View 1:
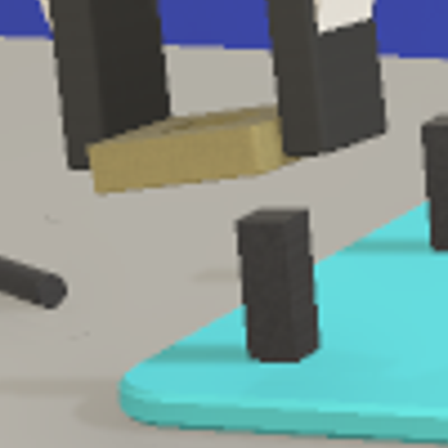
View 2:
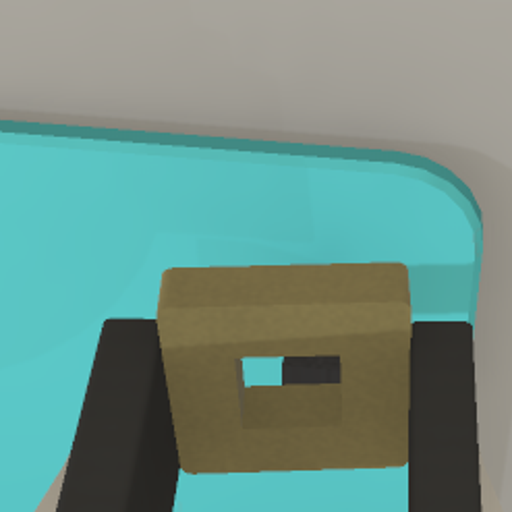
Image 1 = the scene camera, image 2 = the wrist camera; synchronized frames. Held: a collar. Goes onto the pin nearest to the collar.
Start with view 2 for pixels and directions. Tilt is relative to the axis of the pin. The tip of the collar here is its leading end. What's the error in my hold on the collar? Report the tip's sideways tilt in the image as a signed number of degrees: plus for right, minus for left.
-7°

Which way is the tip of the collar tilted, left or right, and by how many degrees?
Left, 7 degrees

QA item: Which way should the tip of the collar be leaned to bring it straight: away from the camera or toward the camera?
The tip should be leaned 2° away from the camera.

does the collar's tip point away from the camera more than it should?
no

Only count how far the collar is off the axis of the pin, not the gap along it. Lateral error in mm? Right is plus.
-2.9 mm

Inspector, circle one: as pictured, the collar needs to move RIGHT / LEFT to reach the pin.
Right

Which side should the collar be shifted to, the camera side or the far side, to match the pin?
The far side, 13.0 mm.

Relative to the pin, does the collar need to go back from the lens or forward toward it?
Back from the lens, 13.0 mm.

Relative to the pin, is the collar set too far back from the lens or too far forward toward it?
Too far forward toward the lens, 13.0 mm.

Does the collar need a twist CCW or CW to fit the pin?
It needs a 2° twist CW.

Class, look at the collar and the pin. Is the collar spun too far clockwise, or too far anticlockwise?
anticlockwise
